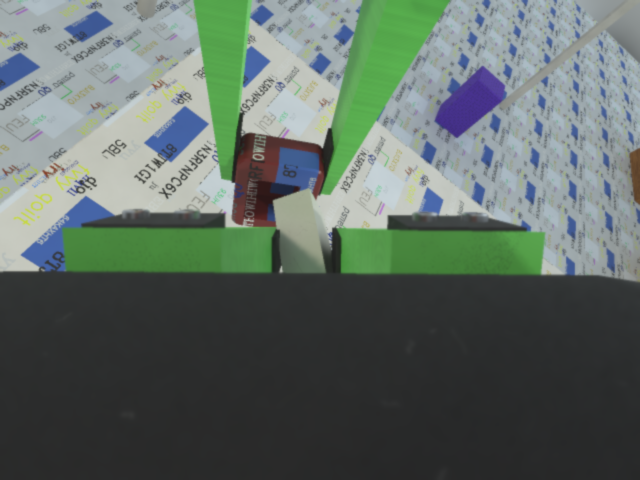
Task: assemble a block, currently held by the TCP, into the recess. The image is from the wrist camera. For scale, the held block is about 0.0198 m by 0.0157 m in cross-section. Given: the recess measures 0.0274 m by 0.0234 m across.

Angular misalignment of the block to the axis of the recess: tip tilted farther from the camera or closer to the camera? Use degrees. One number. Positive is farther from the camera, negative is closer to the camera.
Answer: -1.1
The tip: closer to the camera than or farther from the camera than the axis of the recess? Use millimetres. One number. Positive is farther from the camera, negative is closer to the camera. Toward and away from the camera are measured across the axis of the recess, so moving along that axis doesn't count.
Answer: -15
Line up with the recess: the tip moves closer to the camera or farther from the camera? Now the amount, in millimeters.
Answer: Farther, 15 mm
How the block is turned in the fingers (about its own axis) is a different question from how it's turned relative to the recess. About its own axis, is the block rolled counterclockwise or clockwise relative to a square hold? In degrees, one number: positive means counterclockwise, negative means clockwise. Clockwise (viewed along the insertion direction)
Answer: 19.5
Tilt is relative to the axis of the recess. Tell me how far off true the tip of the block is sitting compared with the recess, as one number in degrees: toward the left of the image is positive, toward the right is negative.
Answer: 8.8°
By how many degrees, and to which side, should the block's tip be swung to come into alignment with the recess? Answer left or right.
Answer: 8.8 degrees, right
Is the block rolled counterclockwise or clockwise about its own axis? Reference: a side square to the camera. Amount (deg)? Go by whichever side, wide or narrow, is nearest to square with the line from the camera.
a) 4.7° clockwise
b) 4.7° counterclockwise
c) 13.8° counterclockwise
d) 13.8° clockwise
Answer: c
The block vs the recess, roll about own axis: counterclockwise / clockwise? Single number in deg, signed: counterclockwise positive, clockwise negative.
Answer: 31.0
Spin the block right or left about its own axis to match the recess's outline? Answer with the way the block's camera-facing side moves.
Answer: Right
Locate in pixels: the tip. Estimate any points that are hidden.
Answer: [299, 206]
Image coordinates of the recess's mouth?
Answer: [270, 202]
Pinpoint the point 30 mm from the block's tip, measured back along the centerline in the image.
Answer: [309, 266]
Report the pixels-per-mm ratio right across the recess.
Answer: 2.1
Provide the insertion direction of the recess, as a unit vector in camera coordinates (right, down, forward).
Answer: [-0.01, -0.81, 0.59]
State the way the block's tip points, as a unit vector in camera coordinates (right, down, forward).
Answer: [-0.16, -0.82, 0.56]
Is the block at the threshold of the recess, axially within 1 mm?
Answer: No
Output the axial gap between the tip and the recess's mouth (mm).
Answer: 15 mm
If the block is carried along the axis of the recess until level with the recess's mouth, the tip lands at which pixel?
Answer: [299, 181]
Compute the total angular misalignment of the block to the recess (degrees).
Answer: 8.9°
